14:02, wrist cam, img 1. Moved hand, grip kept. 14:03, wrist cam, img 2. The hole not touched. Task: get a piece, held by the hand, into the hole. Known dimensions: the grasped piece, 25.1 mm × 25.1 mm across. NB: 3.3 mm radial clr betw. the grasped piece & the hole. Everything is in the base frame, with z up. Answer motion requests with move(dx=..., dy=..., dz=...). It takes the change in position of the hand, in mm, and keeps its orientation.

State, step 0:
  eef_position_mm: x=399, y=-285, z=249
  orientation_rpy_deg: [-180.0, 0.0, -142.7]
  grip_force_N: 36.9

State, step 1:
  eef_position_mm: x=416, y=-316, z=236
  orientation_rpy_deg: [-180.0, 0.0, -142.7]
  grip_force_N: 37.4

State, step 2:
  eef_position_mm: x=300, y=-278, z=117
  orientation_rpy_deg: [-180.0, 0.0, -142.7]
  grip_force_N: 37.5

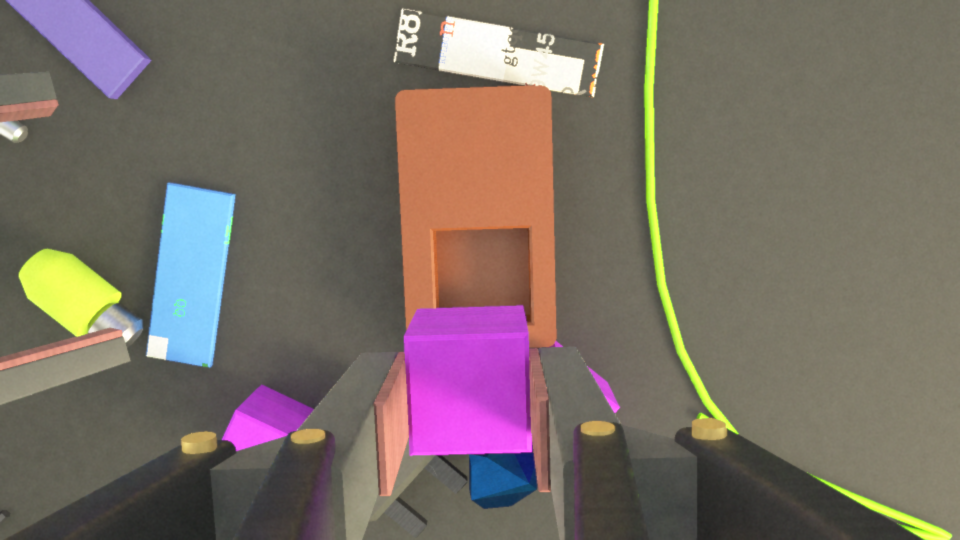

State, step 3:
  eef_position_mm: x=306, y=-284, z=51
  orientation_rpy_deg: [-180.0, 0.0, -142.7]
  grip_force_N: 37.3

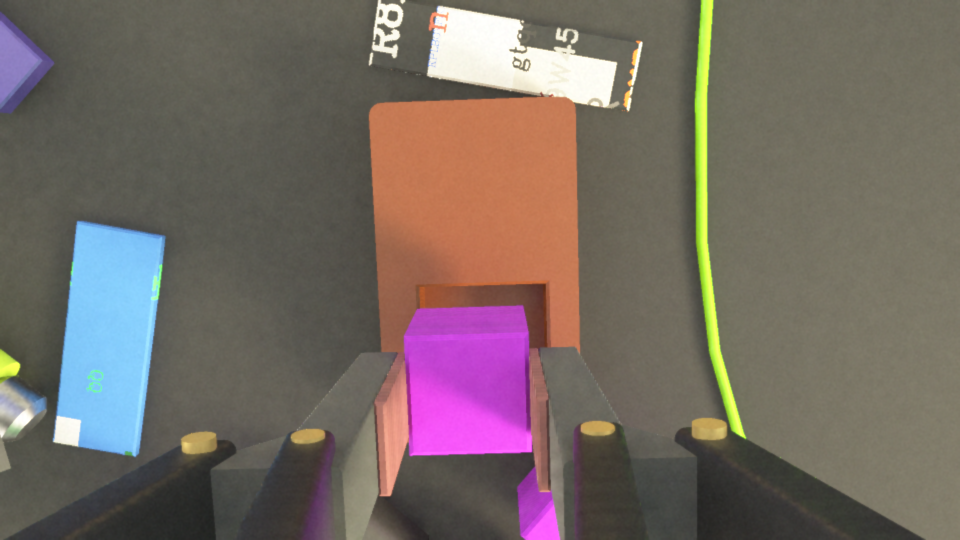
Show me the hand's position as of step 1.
x=416, y=-316, z=236

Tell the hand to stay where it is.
move(dx=0, dy=0, dz=0)
